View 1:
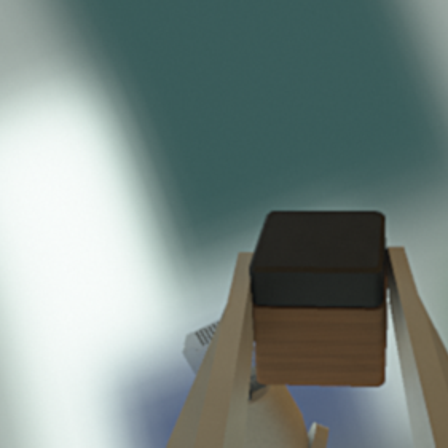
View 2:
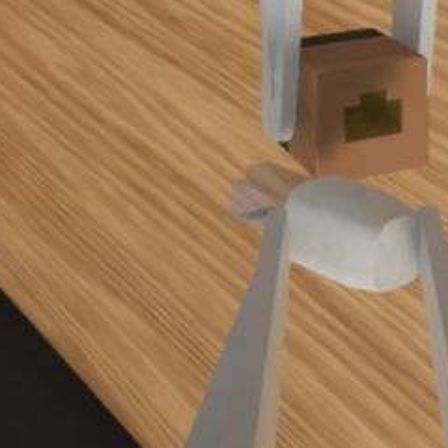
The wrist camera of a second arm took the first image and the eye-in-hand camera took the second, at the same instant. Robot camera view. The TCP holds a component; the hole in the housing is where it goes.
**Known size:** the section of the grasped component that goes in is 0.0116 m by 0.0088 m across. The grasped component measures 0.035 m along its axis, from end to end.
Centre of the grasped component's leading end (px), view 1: (208, 331)
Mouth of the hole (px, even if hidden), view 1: (325, 349)
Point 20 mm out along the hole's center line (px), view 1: (329, 436)
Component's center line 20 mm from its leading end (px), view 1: (253, 407)
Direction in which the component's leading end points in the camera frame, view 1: [-0.44, -0.87, -0.22]
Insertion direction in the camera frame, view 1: [-0.04, -0.96, -0.28]
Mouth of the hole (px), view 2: (373, 120)
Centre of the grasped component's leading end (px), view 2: (254, 192)
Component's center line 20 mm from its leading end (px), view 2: (334, 224)
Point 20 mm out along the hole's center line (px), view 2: (421, 156)
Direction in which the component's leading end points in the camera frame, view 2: [-0.73, -0.14, 0.67]
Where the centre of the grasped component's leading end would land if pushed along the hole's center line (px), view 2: (250, 187)
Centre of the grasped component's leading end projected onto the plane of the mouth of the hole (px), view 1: (207, 321)
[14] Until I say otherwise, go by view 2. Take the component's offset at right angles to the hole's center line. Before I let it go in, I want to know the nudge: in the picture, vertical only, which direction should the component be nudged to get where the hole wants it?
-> Up
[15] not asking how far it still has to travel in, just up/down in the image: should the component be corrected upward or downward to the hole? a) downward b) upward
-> b
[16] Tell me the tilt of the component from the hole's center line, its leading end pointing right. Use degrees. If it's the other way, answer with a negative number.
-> -24
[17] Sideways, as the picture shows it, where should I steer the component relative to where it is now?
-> Further right
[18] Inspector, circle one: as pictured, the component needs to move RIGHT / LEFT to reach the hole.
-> Right
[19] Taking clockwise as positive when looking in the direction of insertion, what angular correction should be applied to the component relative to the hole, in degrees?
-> -8°
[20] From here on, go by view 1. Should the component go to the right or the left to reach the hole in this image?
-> The right
